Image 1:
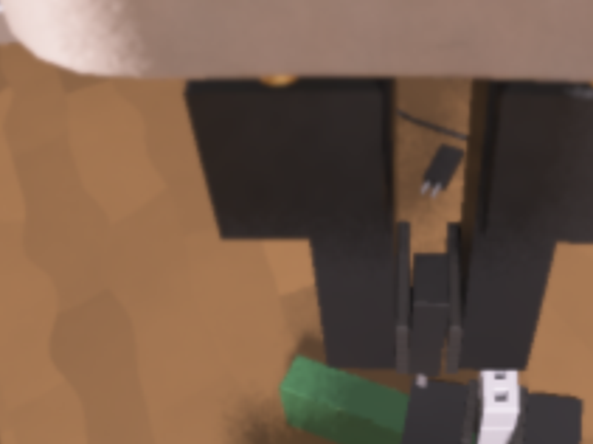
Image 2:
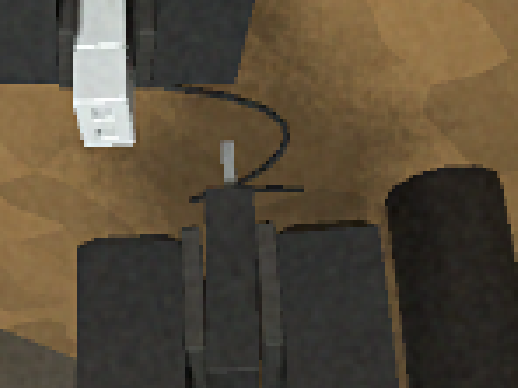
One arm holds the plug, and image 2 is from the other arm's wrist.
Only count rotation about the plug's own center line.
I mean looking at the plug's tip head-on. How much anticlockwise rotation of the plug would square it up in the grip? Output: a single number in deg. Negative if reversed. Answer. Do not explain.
0
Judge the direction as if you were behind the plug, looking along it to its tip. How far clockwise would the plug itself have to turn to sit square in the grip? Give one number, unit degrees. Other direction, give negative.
0
